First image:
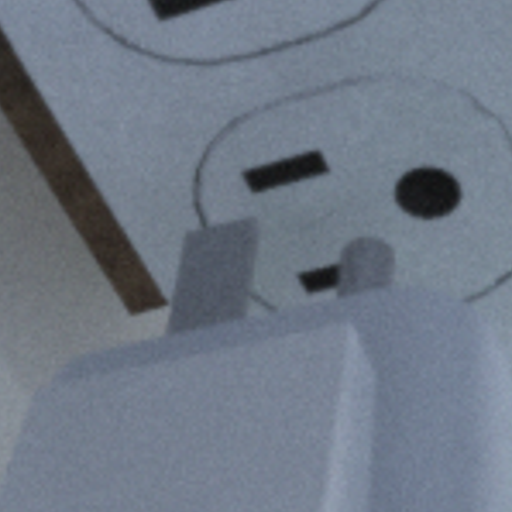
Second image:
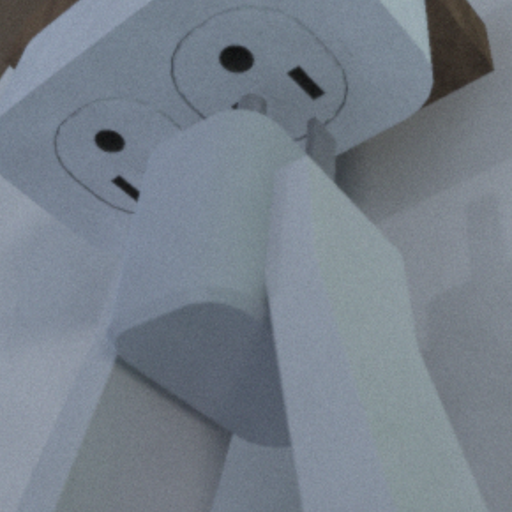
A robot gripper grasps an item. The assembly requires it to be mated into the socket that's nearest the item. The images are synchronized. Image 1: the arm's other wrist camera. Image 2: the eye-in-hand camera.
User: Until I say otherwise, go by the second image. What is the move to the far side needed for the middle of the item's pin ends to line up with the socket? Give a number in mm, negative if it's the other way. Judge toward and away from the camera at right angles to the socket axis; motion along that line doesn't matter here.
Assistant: -4
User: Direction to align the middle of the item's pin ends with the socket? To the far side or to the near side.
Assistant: Near side
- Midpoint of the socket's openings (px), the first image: [365, 210]
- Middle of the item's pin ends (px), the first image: [304, 268]
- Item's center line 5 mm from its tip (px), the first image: [300, 307]
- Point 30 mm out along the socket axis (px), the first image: [346, 460]
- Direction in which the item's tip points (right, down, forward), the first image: [0.02, -0.69, 0.73]
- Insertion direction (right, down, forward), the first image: [0.02, -0.69, 0.73]
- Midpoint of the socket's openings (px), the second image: [258, 81]
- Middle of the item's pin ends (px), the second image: [274, 125]
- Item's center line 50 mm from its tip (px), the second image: [246, 380]
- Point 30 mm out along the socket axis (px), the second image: [240, 209]
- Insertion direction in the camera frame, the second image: [0.02, -0.69, 0.73]
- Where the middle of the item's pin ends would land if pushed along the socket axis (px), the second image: [276, 101]
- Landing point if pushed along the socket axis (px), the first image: [309, 222]
